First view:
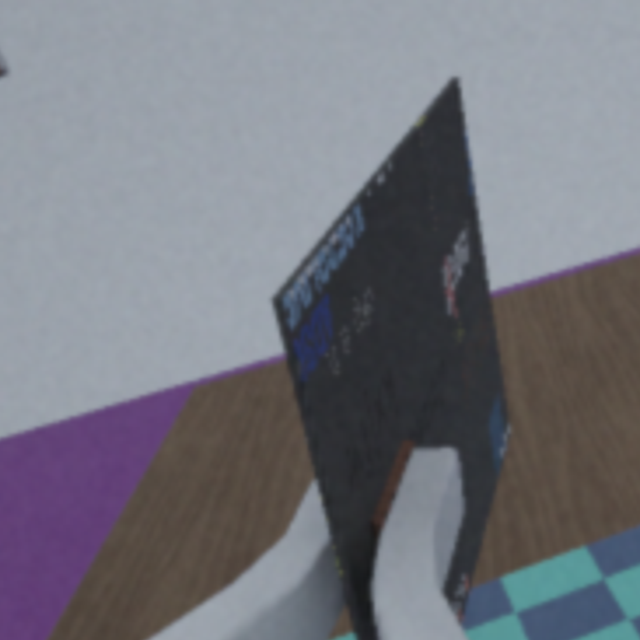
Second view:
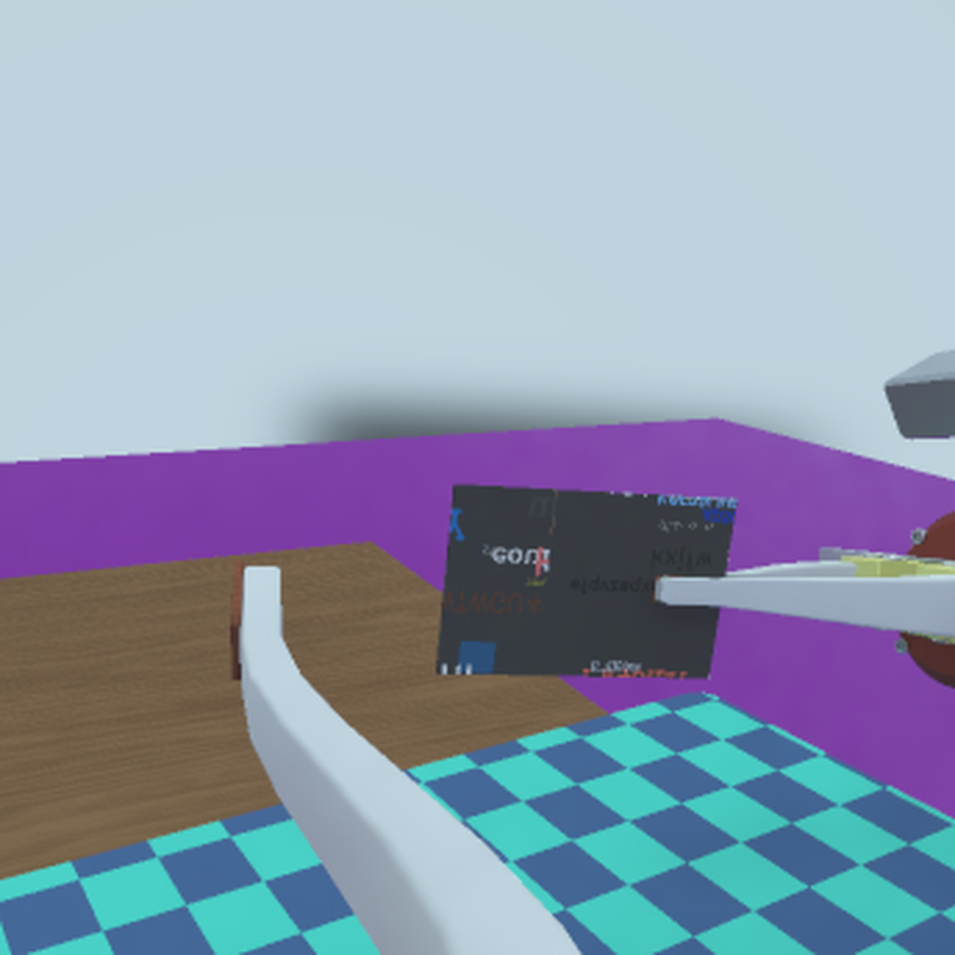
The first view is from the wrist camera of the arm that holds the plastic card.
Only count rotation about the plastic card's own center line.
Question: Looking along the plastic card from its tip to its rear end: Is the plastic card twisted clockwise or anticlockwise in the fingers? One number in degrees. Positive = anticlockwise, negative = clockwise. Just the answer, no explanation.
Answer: -4
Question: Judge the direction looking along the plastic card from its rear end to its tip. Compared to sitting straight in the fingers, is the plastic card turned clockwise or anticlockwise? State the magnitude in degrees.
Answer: anticlockwise, 4 deg
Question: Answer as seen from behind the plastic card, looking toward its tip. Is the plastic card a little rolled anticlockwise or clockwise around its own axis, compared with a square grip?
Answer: anticlockwise
